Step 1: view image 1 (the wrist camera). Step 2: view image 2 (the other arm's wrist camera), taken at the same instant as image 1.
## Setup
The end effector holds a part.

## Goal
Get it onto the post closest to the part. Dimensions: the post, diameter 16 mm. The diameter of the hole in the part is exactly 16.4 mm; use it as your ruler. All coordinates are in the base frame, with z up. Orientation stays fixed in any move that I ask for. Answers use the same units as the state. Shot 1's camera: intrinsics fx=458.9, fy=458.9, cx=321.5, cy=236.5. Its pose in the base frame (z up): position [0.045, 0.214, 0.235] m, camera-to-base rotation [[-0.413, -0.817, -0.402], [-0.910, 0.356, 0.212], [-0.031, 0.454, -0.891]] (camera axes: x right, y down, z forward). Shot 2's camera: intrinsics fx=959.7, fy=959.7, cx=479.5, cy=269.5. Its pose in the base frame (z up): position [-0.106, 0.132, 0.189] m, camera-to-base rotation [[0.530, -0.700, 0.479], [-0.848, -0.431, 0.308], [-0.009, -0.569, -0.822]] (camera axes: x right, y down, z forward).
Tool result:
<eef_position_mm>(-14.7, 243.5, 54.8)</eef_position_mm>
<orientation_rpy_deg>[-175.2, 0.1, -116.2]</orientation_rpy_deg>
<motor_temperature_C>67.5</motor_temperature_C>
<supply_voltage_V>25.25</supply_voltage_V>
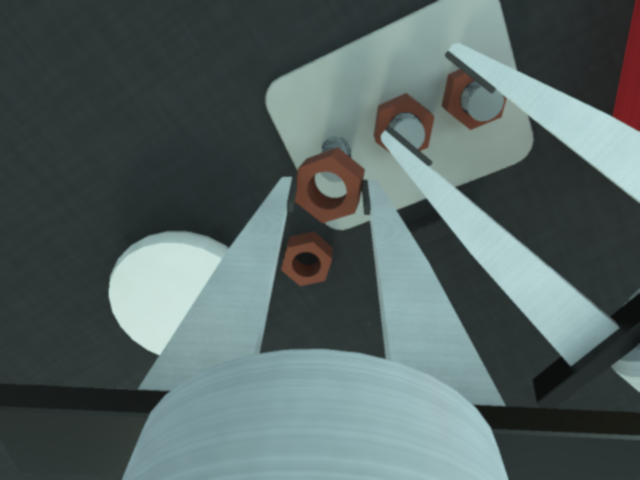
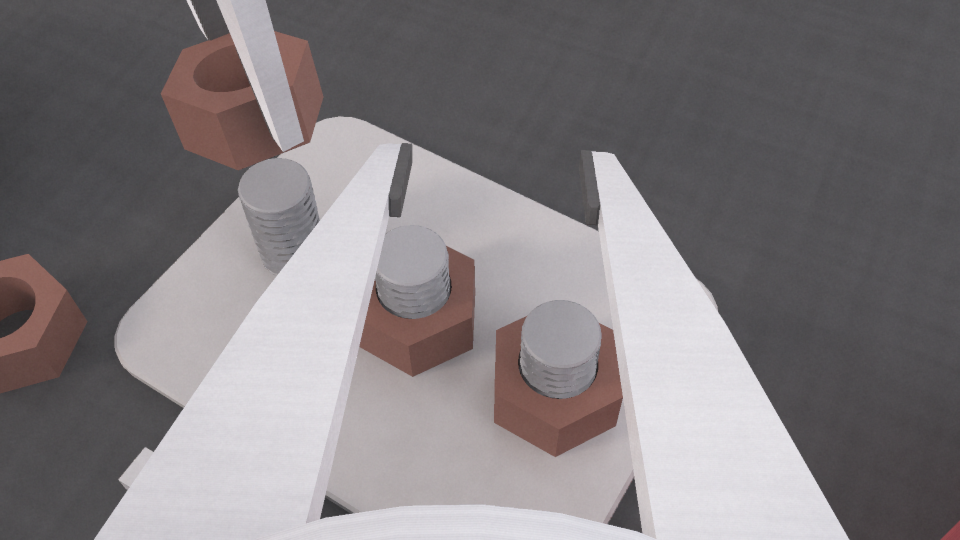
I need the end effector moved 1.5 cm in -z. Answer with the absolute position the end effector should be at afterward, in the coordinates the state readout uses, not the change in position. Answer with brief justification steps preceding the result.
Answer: Now at (-14.7, 243.5, 54.8)
Move by (0.0, 0.0, -15.0)
x: -14.7 + 0.0 = -14.7
y: 243.5 + 0.0 = 243.5
z: 54.8 - 15.0 = 39.8
=> (-14.7, 243.5, 39.8)
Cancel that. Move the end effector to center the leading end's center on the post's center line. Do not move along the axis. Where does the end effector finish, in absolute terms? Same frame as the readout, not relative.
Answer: (-15.1, 242.7, 54.8)
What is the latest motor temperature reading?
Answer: 67.5 C
